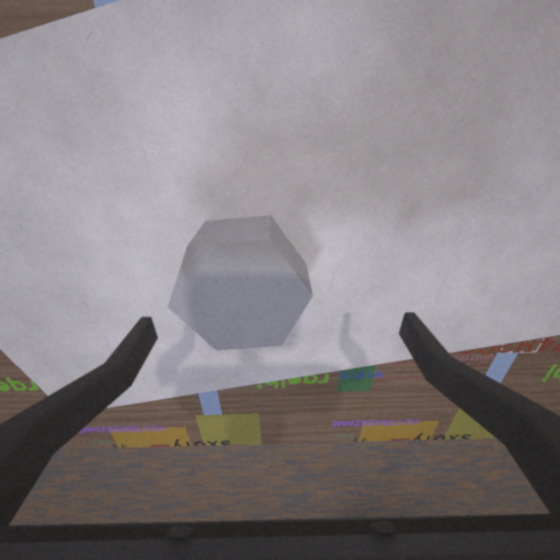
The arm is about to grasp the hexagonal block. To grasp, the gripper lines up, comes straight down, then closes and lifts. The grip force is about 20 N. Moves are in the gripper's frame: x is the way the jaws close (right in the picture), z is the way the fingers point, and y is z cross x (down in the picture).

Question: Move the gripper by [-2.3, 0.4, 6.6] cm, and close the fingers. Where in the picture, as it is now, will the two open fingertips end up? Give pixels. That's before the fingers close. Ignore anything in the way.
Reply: [161, 265] and [324, 263]

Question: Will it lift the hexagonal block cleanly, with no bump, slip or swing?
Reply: Yes

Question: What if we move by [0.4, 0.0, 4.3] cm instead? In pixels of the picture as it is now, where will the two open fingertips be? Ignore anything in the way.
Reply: [191, 278] and [378, 275]

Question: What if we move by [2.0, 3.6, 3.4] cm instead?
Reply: [223, 336] and [398, 333]

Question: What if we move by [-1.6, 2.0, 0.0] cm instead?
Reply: [132, 361] and [358, 357]

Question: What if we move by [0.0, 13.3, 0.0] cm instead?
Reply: [203, 478] and [358, 475]

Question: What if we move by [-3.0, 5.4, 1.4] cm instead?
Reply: [135, 384] and [318, 381]

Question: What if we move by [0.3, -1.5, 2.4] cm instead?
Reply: [173, 270] and [394, 267]

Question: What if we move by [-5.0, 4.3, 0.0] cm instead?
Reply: [77, 394] and [285, 390]
